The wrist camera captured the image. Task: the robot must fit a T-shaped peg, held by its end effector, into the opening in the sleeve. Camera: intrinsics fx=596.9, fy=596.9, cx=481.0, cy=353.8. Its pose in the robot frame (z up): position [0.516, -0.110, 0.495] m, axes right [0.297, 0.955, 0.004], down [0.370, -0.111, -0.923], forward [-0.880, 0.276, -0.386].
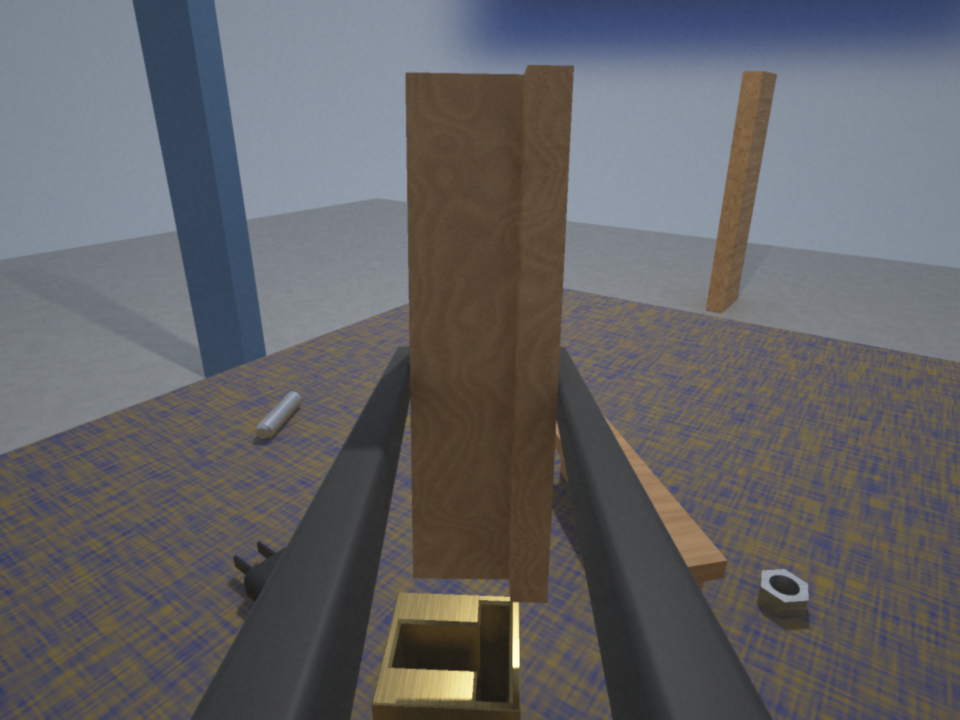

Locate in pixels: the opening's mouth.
[452, 644]

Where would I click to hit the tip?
[478, 561]

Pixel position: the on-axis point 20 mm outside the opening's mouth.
[451, 596]

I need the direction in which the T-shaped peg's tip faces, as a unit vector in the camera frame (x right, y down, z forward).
[-0.02, 0.97, 0.25]

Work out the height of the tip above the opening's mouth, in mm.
37 mm

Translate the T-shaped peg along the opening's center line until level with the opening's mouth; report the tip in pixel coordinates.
[478, 654]

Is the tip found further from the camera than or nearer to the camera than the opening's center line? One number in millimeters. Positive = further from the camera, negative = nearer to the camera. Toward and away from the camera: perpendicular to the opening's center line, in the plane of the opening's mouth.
-4

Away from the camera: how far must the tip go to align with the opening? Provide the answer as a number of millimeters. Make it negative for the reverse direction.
+4

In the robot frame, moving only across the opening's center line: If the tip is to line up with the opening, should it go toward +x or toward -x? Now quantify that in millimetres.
-x, 6 mm

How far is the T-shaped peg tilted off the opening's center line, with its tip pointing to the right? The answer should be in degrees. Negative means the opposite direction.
-1

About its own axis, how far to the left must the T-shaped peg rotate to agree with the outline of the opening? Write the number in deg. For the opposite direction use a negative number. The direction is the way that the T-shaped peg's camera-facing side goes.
+3

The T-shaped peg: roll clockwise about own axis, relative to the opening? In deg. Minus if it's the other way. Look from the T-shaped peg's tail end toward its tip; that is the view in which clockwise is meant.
-3

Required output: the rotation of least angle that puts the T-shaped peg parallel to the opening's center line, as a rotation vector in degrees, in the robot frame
[3, 8, 0]

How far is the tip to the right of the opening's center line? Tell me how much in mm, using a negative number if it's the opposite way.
+8

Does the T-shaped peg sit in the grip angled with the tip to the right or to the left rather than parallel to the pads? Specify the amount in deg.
Left, 1 degree

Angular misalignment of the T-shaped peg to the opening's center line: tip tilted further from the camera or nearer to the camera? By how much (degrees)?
Nearer, 8 degrees
